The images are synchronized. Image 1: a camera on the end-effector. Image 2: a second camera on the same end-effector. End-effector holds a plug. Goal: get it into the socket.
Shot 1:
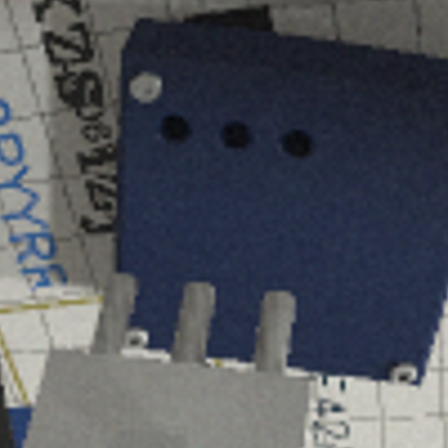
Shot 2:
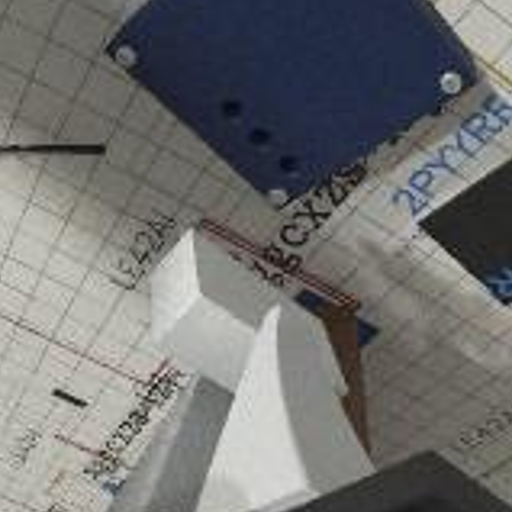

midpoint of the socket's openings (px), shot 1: [234, 137]
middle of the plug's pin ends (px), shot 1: [200, 290]
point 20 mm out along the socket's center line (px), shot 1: [224, 188]
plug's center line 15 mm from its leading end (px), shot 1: [183, 375]
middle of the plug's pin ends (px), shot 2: [230, 260]
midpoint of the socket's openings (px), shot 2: [260, 139]
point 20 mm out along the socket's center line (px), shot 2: [250, 178]
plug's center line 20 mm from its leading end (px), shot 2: [241, 307]
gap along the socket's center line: 52 mm
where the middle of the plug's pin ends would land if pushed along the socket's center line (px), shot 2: [261, 142]
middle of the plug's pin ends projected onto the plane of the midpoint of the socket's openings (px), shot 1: [230, 135]
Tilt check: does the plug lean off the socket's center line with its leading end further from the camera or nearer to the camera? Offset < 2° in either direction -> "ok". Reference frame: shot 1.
nearer
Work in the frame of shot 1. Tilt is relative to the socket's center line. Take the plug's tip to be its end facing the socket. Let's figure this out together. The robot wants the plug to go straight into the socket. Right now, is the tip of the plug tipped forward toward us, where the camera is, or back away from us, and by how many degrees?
Forward toward us, 20 degrees.
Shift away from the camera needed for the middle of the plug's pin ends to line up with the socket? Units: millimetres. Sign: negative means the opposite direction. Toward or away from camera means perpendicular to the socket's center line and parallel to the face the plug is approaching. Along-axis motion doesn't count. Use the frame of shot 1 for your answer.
0
